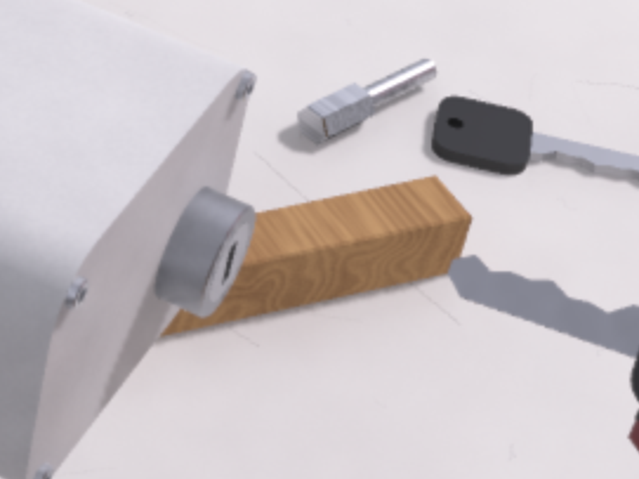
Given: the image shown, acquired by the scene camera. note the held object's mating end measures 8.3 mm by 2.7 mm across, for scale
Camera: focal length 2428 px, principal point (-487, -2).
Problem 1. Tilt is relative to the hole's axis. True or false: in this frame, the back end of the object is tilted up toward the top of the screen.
True
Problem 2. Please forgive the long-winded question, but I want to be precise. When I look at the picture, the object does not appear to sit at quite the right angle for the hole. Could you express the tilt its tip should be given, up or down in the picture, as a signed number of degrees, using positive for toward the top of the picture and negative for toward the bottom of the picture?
+4°
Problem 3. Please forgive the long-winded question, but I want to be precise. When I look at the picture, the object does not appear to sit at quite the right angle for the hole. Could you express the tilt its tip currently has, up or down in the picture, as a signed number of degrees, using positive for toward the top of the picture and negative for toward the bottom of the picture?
-4°
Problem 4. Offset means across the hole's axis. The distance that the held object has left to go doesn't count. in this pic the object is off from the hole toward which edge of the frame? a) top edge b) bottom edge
a
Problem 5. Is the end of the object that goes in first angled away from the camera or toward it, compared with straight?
away
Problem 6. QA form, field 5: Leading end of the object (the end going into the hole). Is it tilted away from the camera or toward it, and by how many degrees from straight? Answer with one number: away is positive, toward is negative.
4°
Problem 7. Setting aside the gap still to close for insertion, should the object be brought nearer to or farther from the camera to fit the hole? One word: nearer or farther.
nearer
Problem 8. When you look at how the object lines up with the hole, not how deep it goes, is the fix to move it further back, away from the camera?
No
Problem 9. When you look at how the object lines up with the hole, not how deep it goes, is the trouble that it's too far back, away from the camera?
Yes
